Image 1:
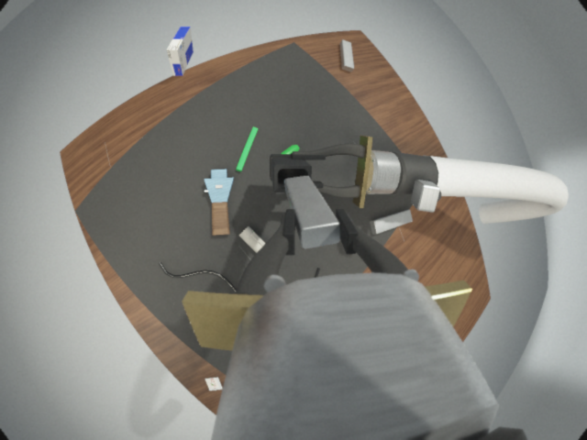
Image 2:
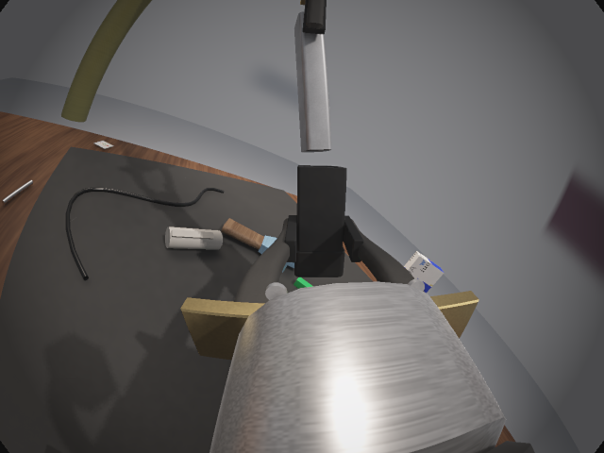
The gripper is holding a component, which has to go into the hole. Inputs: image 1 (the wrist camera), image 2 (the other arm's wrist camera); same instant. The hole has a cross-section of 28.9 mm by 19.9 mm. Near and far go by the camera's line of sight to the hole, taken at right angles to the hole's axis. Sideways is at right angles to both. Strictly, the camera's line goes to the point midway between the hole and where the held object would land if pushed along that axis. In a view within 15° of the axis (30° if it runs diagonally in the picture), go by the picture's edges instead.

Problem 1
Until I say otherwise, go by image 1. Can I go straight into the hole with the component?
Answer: Not yet. Tilt the component's rear end 3° toward the camera, pivoting on its tip. Turn it 9° clockwise, as seen from its rear end. Shift the component 4 mm toward the camera. Then push it straight in.
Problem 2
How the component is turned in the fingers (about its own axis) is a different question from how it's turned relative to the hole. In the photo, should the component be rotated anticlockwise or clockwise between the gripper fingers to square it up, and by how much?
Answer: It should be rotated 5° clockwise between the fingers.
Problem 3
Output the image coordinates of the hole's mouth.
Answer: (292, 178)
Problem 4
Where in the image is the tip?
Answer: (297, 184)
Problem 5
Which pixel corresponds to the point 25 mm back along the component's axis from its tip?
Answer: (302, 194)
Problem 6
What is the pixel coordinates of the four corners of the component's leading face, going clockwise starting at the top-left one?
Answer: (284, 179), (308, 175), (309, 189), (286, 192)
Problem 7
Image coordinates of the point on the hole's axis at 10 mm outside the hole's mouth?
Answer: (294, 181)
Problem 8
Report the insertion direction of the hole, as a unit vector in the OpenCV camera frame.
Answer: [-0.14, -0.42, 0.90]
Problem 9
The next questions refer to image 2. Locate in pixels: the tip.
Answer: (315, 151)
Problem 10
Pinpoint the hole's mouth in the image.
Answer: (319, 166)
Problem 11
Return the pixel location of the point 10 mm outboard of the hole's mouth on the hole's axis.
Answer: (320, 149)
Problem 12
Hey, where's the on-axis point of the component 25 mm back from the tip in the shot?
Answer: (313, 110)
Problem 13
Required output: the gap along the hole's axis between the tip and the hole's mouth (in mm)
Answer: 9
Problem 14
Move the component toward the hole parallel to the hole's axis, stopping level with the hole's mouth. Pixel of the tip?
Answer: (315, 166)
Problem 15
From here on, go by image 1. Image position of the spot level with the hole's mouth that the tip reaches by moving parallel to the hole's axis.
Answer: (296, 181)
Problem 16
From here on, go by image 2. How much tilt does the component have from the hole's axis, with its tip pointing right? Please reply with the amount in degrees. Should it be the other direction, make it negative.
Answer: 3
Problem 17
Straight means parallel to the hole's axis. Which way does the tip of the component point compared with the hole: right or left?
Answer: Right
